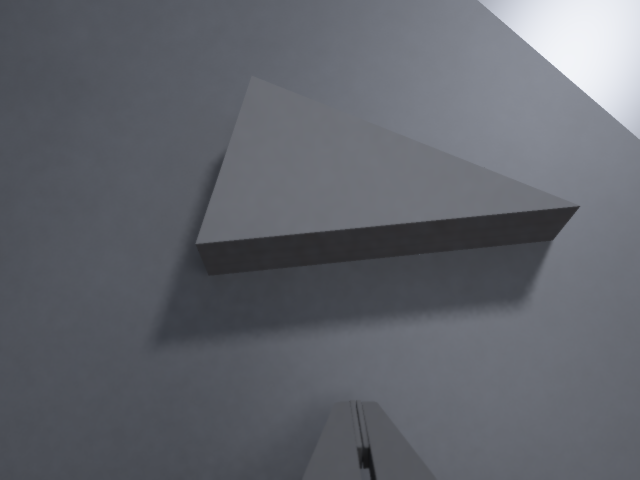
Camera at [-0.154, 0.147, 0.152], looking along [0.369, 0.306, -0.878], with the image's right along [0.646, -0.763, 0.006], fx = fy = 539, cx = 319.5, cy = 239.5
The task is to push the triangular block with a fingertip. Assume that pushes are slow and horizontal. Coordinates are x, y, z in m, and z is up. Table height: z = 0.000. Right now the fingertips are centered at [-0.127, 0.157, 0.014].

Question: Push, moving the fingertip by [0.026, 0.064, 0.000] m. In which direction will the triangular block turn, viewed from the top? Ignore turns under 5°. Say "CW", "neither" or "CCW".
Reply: CW

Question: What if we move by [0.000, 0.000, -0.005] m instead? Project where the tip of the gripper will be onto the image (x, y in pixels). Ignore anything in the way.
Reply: [354, 413]
